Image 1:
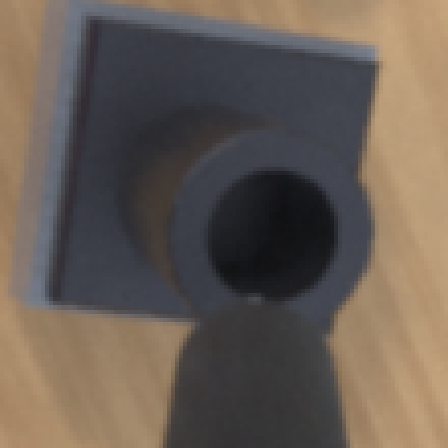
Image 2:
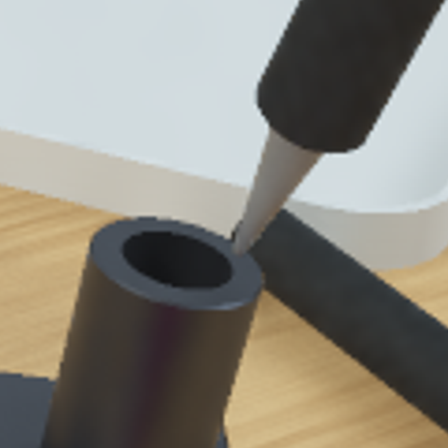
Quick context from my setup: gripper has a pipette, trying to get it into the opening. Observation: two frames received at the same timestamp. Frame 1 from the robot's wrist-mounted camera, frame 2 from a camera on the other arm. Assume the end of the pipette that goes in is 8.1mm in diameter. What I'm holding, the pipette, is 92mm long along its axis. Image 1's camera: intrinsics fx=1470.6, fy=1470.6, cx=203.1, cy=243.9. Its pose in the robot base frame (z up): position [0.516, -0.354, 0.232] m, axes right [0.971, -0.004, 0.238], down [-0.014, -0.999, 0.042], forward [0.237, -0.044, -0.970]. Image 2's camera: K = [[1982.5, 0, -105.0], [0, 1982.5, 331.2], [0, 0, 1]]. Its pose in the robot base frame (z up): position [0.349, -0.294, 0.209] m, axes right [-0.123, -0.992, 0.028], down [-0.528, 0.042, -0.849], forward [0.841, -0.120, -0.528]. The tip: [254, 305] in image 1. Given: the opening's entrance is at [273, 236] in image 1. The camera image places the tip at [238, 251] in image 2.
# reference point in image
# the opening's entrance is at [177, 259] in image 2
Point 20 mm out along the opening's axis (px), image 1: [331, 273]
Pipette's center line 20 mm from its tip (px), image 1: [255, 367]
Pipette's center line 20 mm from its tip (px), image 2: [301, 132]
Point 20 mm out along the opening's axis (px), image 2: [215, 118]
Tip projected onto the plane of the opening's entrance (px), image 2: [231, 274]
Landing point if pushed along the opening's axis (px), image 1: [246, 298]

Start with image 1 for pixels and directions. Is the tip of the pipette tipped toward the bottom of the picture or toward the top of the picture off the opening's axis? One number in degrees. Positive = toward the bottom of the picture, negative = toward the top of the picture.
-4

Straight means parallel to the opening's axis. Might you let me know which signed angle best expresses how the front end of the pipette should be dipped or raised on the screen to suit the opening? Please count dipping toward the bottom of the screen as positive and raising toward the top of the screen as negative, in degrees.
+4°

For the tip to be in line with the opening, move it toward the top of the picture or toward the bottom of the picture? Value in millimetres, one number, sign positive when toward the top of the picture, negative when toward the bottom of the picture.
6.4

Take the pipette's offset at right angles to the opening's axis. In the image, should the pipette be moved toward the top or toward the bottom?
Top

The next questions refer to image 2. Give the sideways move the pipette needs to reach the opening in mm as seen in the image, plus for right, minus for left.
-7.0 mm

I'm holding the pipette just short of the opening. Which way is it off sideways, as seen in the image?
Right.
